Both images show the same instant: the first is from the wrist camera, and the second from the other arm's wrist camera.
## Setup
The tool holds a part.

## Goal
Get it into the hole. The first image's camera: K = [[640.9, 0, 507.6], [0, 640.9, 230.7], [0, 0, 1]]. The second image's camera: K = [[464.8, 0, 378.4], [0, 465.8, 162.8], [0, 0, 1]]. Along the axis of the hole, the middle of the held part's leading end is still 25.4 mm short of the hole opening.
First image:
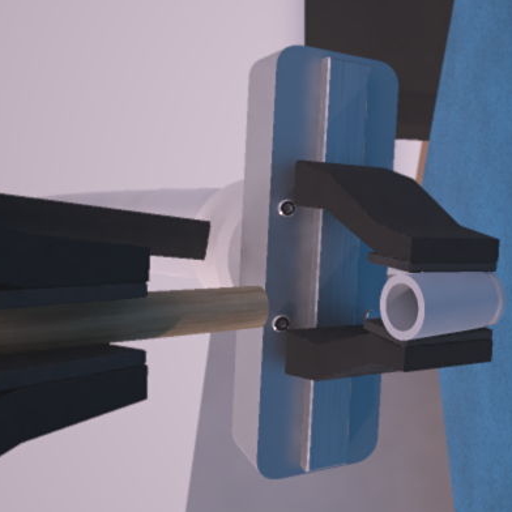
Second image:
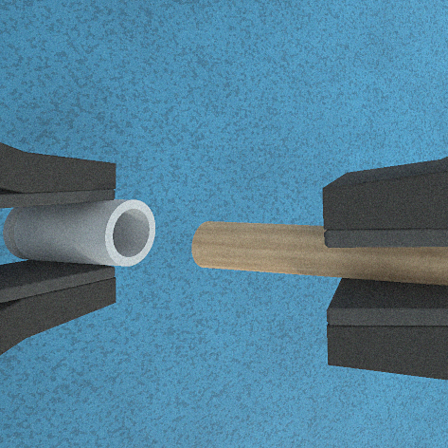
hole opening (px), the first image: (401,307)
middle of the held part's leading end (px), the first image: (258,306)
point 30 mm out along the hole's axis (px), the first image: (267,322)
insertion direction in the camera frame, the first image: [0.63, 0.01, 0.78]
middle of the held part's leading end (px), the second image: (207,244)
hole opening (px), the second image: (132,232)
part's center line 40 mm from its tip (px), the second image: (440,257)
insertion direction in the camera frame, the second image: [-0.97, 0.00, 0.25]
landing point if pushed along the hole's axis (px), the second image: (86,238)
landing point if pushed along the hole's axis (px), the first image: (367,296)
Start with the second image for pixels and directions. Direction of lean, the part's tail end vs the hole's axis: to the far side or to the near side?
near side
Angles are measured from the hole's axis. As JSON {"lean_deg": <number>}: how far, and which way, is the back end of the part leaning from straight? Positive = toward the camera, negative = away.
{"lean_deg": 2.7}
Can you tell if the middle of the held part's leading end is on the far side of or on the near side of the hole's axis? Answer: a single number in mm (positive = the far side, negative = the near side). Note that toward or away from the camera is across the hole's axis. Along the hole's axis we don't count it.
-11.0
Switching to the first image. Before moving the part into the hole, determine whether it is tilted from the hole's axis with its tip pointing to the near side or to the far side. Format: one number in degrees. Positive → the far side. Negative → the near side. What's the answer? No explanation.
-2.6
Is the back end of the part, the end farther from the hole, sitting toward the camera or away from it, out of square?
Away from it
